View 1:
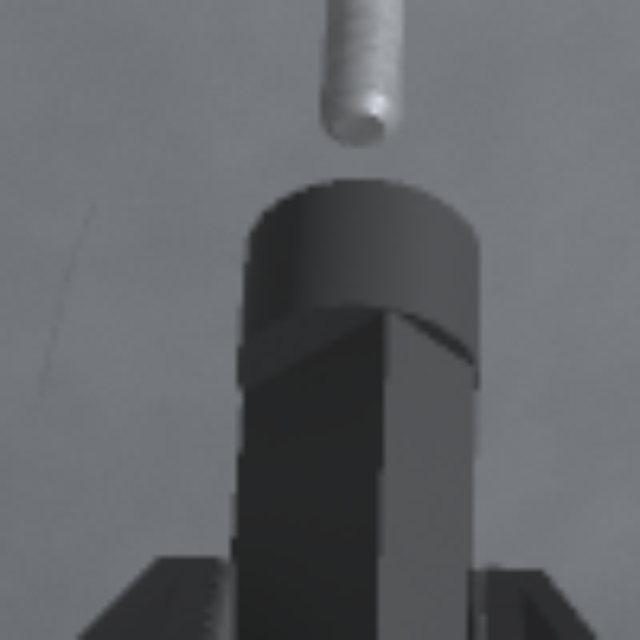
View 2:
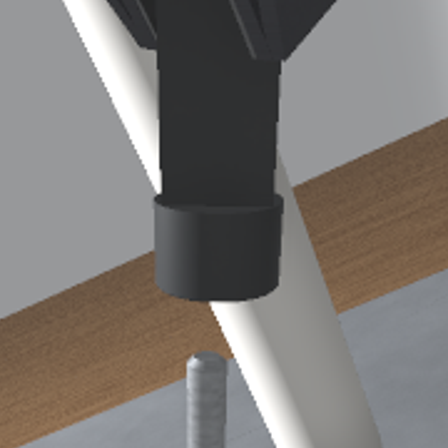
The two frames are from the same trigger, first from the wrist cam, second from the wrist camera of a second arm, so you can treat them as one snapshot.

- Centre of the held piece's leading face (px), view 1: (363, 255)
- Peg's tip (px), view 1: (358, 129)
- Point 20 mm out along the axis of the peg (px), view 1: (347, 360)
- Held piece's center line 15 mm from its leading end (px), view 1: (355, 434)
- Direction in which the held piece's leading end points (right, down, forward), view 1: [0.04, -0.89, 0.45]
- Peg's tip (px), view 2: (207, 356)
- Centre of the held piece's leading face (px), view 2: (217, 283)
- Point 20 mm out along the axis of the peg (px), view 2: (208, 201)
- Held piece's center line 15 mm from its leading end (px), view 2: (219, 160)
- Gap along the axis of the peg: 9 mm
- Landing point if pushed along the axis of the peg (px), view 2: (216, 350)
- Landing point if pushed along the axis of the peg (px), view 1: (368, 152)

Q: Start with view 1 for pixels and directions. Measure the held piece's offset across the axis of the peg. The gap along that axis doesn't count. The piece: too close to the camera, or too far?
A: Too far

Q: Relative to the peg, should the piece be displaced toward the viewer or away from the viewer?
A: Toward the viewer
